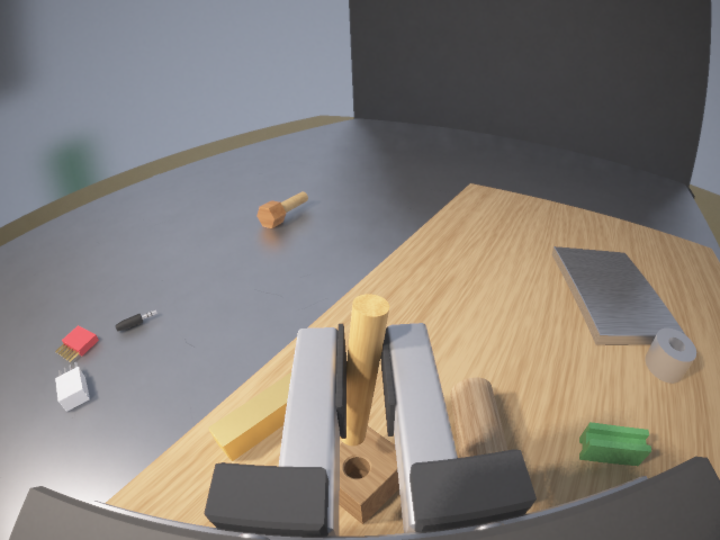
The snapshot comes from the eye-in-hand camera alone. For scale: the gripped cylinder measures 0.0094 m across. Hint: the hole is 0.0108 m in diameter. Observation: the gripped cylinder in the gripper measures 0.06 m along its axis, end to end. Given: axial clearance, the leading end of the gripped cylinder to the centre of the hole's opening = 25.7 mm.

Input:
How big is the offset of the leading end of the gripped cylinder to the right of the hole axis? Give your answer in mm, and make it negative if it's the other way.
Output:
-0.5
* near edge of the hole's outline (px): [358, 478]
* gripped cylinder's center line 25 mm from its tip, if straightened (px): [348, 393]
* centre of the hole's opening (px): [357, 466]
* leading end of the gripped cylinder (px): [352, 435]
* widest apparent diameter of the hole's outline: 26 px
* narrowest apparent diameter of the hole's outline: 22 px
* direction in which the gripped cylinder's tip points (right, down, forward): [-0.09, 0.85, 0.52]

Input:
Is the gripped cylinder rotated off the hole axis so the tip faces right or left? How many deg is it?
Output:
7° left

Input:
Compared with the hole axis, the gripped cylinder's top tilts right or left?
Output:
right
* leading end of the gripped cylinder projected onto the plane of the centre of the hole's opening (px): [355, 466]

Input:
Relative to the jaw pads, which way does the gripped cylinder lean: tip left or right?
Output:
left
